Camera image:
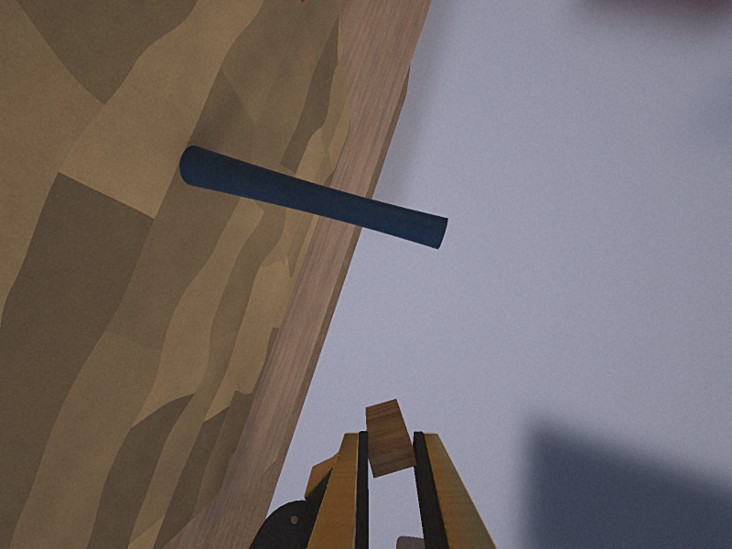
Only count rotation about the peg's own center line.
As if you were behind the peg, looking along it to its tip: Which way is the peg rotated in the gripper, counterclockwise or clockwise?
Counterclockwise
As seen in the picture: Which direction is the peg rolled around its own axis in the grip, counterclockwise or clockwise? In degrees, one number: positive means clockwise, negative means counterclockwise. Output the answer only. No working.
-16
